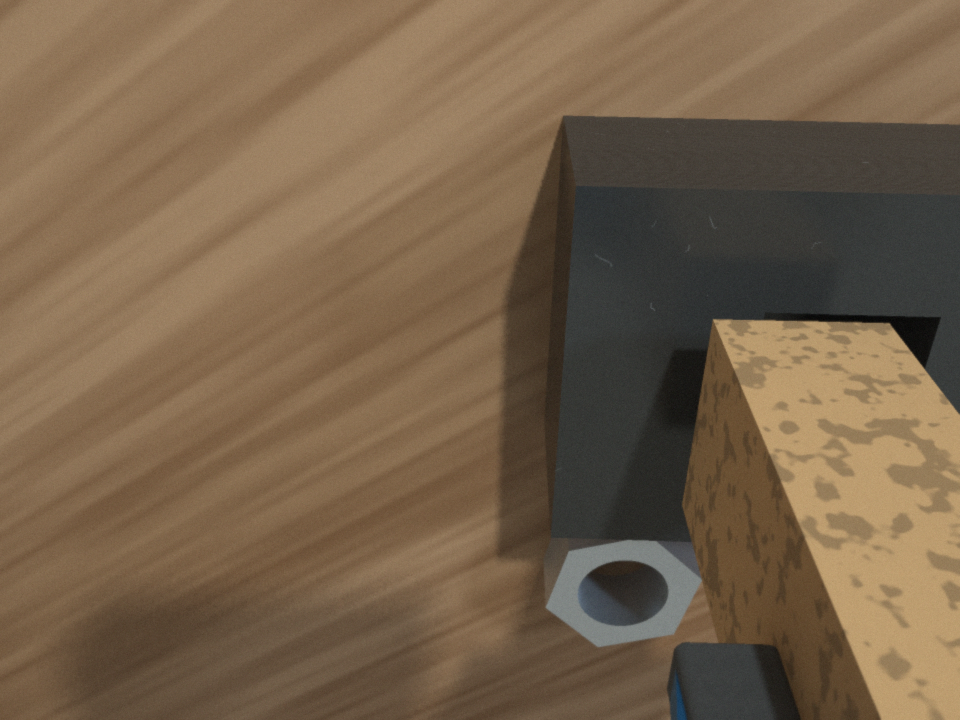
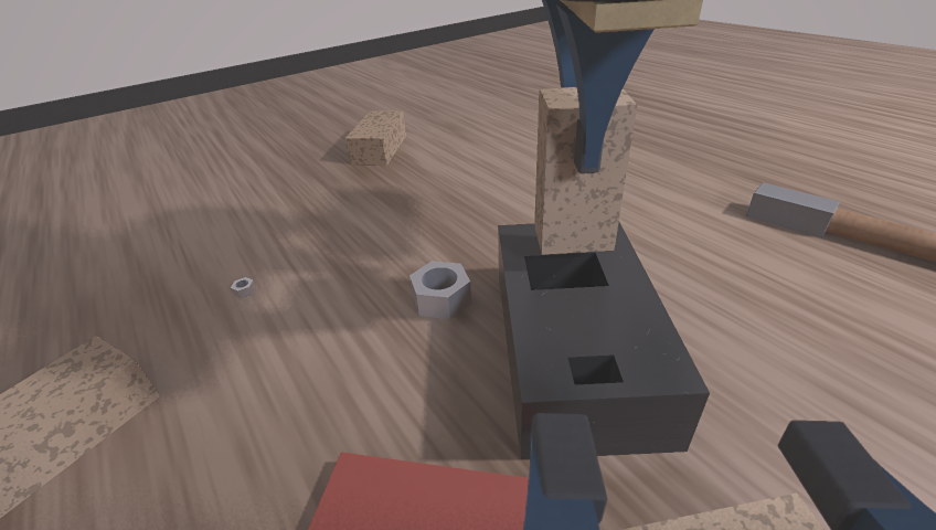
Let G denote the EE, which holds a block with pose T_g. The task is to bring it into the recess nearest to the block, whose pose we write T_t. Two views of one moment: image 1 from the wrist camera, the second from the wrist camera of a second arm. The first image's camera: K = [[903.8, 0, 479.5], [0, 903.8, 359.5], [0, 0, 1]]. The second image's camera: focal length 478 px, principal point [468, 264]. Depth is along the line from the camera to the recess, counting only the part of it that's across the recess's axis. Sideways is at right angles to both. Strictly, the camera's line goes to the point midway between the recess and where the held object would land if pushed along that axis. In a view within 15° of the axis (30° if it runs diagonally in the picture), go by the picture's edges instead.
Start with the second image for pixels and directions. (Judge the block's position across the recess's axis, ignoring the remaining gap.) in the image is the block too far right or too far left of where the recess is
too far right

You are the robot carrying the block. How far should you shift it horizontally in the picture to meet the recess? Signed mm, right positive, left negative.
-2 mm

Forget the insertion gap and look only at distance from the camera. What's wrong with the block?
Too far from the camera.

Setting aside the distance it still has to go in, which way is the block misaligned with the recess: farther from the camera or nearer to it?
Farther

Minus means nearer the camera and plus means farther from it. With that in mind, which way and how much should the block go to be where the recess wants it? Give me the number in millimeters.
-11 mm
